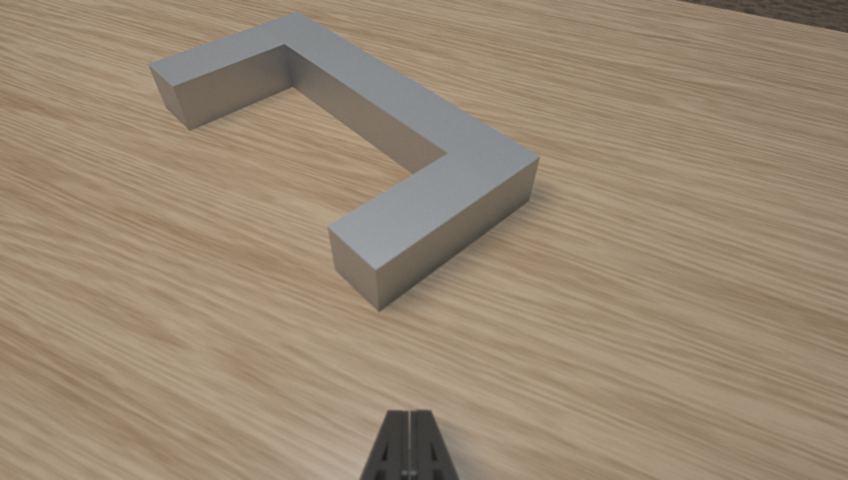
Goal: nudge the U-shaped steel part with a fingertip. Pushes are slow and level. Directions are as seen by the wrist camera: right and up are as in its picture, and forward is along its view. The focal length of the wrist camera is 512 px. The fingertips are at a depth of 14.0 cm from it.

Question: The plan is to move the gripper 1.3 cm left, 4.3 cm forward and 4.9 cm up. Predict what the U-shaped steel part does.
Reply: It slides along with almost no turn.

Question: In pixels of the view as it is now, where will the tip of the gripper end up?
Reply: (375, 249)

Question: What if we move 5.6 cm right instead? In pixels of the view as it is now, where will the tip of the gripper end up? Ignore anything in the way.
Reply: (613, 427)

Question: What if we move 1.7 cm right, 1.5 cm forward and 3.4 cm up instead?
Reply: (467, 299)
